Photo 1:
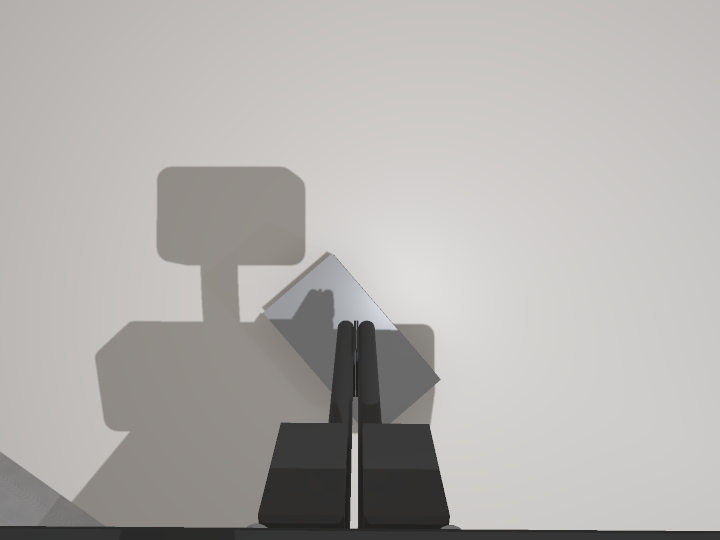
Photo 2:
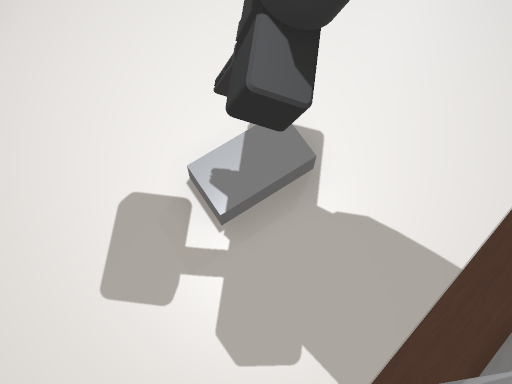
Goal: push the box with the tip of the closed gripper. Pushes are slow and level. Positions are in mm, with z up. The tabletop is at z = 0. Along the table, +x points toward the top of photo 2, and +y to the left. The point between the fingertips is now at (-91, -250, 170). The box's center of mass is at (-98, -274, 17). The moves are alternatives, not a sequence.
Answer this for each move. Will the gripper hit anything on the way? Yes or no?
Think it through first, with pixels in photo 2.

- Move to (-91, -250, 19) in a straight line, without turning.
Path of the gripper's tip: (224, 88) to (229, 161)
Height above the table: 170 mm to 19 mm
After 133 mm, a finger hits the box at (236, 156).
Answer: Yes

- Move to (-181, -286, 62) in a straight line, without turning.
Path of the gripper's tip: (224, 88) to (264, 228)
Height above the table: 170 mm to 62 mm
Nothing is in the way.
Answer: No
